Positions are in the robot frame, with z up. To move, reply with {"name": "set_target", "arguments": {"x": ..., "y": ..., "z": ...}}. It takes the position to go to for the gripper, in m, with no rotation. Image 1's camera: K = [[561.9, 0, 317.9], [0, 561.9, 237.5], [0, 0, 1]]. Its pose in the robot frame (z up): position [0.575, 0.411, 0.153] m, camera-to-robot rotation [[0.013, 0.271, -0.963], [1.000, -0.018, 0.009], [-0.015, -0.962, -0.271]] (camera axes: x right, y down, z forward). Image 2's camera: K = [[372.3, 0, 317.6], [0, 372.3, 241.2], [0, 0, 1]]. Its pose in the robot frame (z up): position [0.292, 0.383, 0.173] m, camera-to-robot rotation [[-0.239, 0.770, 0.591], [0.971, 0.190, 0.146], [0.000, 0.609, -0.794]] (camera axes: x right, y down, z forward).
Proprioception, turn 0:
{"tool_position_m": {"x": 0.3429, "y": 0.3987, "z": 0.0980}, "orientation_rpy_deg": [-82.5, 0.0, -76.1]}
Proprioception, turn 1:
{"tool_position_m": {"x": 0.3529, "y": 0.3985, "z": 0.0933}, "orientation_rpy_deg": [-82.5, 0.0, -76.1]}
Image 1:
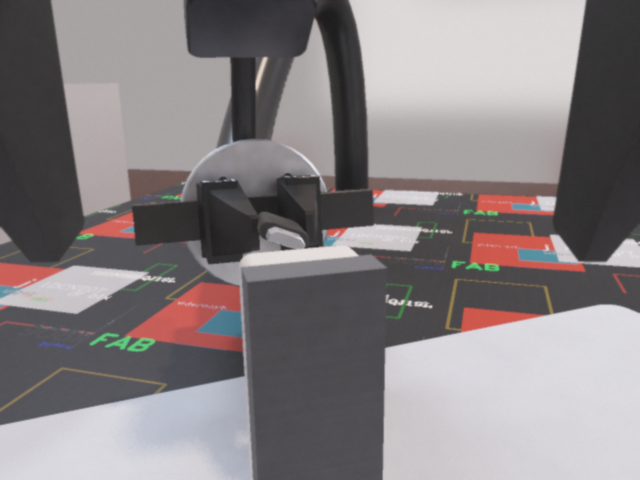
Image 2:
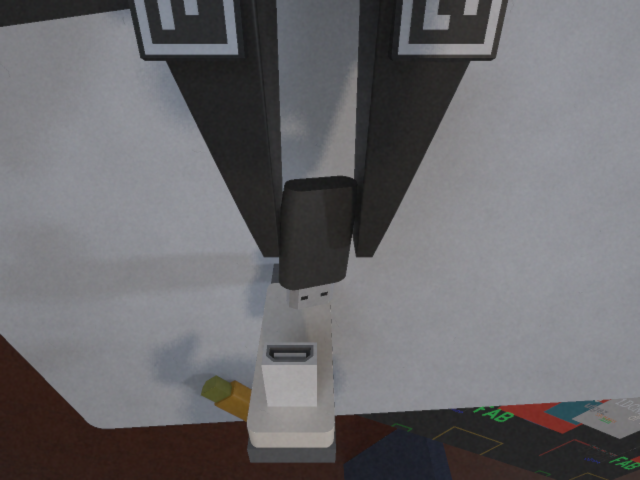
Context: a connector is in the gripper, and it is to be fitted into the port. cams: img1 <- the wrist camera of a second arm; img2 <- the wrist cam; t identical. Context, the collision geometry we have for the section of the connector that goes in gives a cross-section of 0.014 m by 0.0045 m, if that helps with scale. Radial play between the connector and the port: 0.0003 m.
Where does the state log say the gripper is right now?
{"x": 0.3529, "y": 0.3985, "z": 0.0933}
